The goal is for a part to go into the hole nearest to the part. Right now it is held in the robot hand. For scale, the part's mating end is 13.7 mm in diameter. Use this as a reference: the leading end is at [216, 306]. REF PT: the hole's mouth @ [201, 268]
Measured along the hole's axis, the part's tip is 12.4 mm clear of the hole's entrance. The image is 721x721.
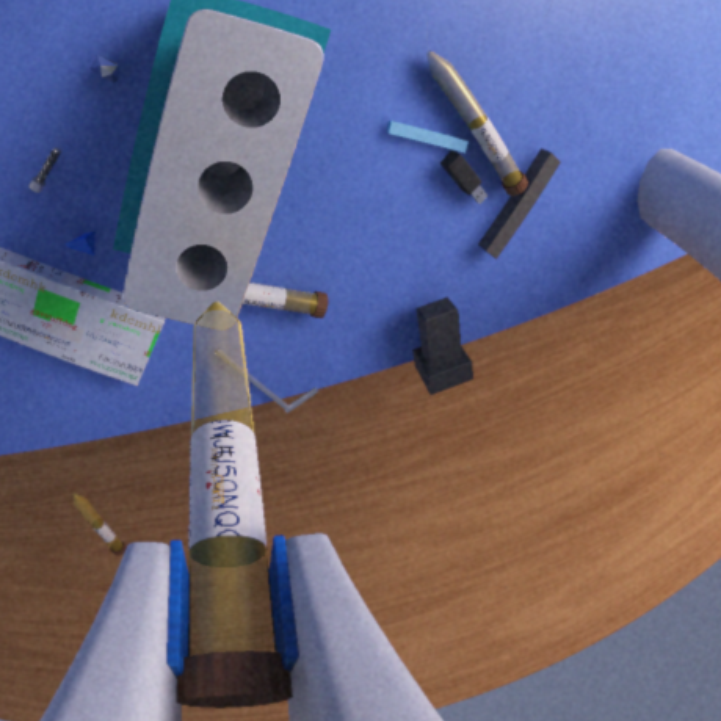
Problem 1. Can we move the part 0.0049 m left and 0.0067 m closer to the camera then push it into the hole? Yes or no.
No. Swing the part's back end 2° closer to the camera, pivoting on its leading end. Then make that move, and push it straight in.
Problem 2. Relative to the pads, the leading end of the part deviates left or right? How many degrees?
0°
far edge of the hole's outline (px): [201, 290]
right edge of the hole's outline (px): [227, 269]
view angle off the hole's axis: 26°
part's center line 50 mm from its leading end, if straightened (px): [216, 424]
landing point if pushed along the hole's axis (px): [216, 287]
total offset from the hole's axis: 0.0083 m
